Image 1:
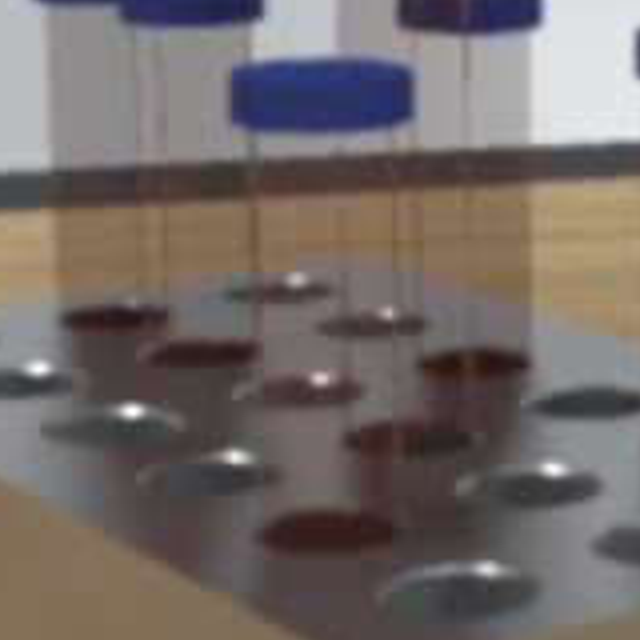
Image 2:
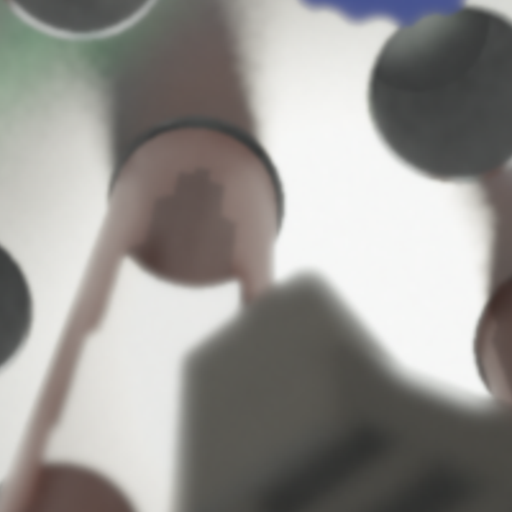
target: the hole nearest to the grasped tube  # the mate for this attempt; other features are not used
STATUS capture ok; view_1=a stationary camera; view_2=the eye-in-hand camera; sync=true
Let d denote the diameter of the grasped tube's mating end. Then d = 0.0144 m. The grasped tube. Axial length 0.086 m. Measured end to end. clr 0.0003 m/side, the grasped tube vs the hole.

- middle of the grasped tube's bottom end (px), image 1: (408, 435)
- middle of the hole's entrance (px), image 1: (409, 437)
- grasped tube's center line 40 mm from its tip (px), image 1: (402, 90)
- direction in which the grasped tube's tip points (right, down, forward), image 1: [-0.01, 0.98, 0.20]
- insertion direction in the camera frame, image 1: [-0.01, 0.98, 0.20]
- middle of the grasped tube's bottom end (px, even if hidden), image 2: (194, 205)
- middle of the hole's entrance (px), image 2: (196, 204)
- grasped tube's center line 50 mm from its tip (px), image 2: (153, 435)
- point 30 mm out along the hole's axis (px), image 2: (176, 318)
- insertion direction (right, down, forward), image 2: [0.05, -0.24, 0.97]
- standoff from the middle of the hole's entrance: 0.2 mm
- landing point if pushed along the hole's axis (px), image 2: (194, 205)
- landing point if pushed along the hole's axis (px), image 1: (408, 437)
